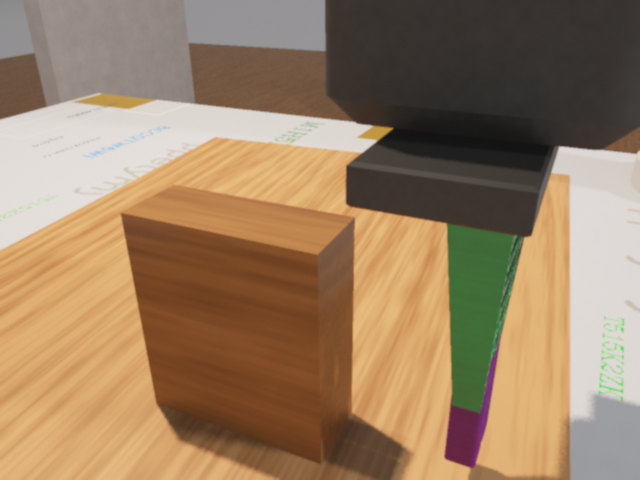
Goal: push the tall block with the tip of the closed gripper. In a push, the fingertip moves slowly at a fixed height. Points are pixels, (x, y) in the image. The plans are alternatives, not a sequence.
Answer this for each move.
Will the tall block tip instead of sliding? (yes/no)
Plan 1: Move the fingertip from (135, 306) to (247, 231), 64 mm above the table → yes
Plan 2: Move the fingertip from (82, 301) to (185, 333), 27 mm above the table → no
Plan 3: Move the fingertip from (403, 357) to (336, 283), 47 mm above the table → no
